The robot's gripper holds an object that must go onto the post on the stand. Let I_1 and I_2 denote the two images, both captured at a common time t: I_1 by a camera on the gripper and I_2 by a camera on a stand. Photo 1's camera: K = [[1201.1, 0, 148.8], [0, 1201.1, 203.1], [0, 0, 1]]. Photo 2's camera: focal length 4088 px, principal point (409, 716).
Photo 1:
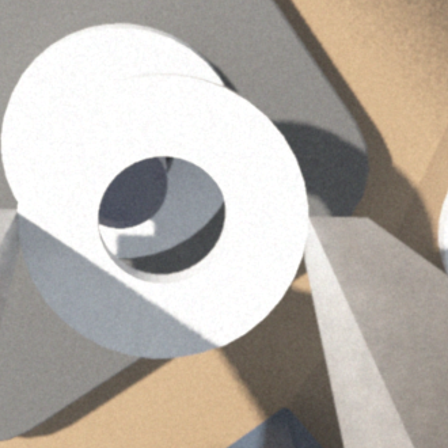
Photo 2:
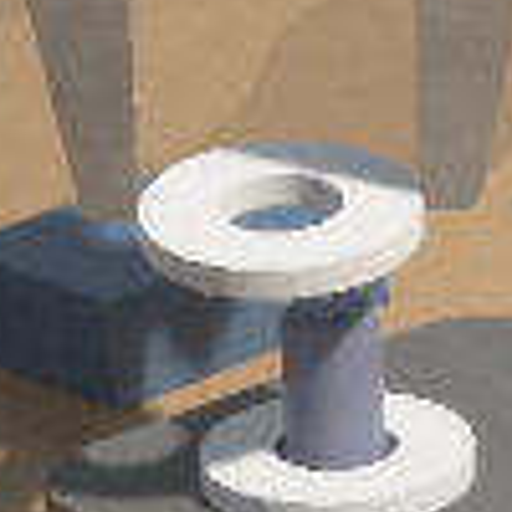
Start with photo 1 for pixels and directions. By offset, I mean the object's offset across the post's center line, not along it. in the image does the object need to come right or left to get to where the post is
left

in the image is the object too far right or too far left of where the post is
too far right

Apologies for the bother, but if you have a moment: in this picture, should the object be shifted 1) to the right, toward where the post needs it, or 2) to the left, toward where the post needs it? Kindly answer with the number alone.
2

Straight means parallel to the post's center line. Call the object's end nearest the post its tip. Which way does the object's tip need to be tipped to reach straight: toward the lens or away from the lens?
Toward the lens, by 6°.

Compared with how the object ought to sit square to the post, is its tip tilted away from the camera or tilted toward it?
Away from the camera

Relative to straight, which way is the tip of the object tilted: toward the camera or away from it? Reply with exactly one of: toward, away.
away
